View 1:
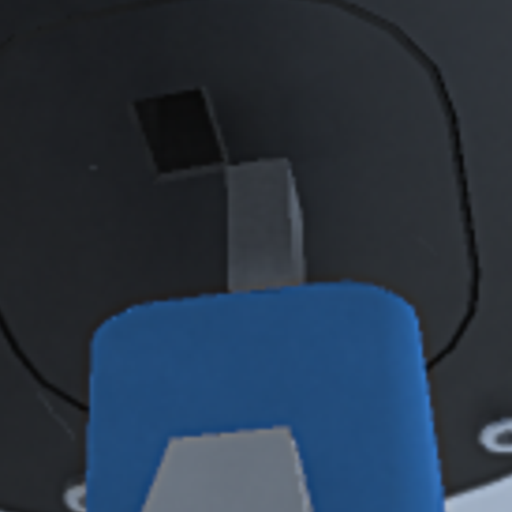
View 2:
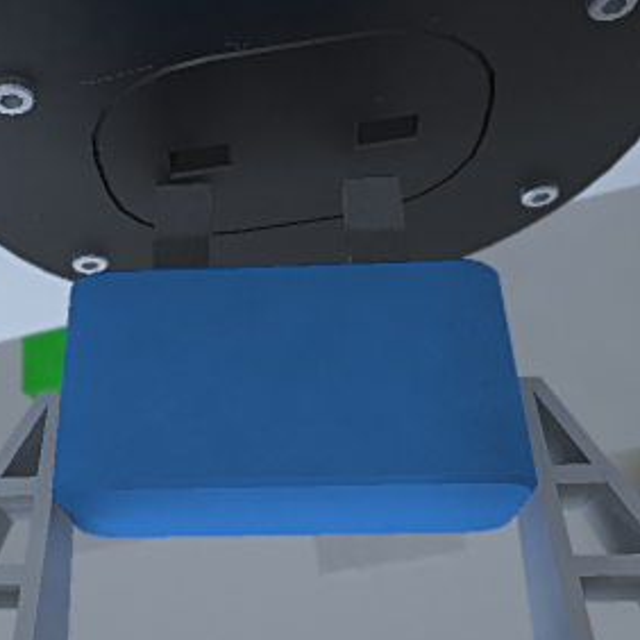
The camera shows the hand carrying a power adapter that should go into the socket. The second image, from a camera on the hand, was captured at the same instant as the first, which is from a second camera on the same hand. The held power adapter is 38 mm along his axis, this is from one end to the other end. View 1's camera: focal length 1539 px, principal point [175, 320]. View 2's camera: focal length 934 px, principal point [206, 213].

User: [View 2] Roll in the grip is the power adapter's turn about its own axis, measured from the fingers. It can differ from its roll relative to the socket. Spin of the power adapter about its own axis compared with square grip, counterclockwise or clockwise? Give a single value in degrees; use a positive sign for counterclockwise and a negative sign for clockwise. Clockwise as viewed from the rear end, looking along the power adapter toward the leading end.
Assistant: -1
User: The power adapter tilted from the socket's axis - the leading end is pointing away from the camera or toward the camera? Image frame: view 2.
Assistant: away
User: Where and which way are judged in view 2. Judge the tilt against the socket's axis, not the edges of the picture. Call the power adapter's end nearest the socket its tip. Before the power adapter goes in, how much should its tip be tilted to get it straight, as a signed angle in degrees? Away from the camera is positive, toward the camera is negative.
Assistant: -3°
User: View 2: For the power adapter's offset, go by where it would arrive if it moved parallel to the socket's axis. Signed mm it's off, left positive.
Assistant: 2.8 mm
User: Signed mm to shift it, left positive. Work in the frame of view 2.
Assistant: -2.8 mm
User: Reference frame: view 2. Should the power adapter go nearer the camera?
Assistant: Yes
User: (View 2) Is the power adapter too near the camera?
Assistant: No
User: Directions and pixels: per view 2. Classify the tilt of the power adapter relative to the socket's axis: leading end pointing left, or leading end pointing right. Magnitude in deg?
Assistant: right, 6 degrees
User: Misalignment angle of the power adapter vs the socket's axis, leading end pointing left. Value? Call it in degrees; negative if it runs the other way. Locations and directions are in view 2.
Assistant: -6
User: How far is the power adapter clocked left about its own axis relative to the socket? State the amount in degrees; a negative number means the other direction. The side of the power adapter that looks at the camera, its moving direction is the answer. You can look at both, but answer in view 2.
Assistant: -2
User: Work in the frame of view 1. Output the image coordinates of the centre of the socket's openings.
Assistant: [216, 244]
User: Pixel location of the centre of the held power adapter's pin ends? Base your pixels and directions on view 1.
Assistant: [289, 277]
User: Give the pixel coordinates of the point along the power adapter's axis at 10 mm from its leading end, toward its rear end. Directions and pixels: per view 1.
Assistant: [294, 398]
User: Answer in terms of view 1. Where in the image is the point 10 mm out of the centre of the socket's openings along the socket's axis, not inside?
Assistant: [220, 353]
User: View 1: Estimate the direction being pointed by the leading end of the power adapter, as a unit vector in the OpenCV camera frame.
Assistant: [0.00, -0.84, 0.54]
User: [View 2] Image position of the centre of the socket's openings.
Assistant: [293, 146]
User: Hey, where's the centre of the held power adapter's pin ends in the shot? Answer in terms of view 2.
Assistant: [276, 187]
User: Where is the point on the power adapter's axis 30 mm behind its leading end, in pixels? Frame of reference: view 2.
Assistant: [287, 431]
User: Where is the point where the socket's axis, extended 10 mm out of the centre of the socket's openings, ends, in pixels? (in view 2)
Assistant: [308, 221]
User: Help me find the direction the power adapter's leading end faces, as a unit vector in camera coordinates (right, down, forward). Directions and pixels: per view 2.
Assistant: [0.00, -0.84, 0.54]
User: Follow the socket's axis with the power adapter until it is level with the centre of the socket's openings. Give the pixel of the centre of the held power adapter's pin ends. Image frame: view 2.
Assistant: [273, 172]
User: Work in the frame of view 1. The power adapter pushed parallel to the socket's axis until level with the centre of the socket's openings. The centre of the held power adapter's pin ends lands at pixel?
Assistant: [287, 255]
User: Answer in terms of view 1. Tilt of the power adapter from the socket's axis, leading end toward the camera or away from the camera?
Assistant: toward
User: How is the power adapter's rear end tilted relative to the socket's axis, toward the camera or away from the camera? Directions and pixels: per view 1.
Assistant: away
